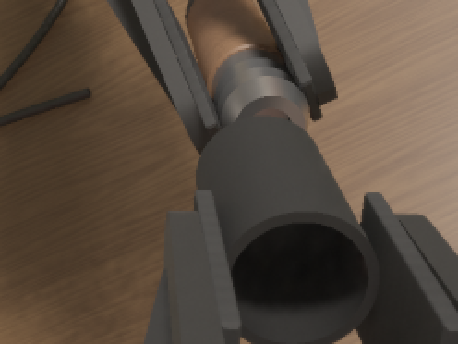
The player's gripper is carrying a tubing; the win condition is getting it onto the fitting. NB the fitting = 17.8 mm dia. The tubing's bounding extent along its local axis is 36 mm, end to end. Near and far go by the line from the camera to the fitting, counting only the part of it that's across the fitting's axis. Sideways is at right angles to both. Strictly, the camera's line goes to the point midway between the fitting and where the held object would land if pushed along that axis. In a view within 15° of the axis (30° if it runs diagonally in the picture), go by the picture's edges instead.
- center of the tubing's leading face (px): (258, 175)
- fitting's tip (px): (269, 130)
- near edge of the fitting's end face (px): (257, 98)
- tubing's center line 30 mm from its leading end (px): (289, 261)
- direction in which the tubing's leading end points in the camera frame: [-0.01, -0.43, 0.90]
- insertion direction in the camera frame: [-0.01, -0.43, 0.90]
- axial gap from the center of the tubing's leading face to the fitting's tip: 24 mm
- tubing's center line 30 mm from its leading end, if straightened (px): (289, 261)
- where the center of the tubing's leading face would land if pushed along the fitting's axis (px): (241, 125)
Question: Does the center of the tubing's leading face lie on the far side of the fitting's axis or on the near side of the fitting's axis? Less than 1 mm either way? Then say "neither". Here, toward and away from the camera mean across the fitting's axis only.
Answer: near side
